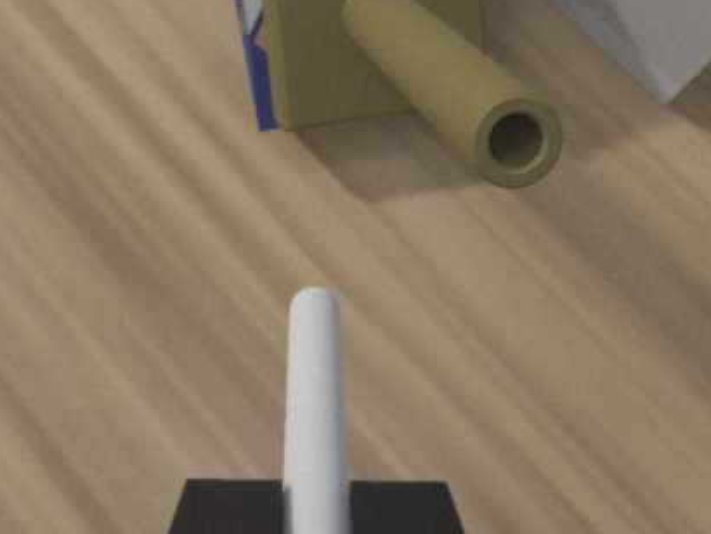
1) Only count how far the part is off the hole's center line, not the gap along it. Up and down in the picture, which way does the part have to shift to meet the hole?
Up
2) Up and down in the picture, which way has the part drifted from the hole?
Down
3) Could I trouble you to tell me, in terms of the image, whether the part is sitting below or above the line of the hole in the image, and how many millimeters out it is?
Below, 12.8 mm
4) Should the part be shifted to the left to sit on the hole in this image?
No
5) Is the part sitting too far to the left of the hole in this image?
Yes
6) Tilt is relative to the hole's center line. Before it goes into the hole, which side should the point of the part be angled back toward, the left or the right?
It should be angled back toward the left.
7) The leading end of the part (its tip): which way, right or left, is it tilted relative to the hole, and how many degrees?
Right, 11°
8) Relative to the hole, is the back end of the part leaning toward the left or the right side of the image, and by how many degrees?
Toward the left side, 11 degrees
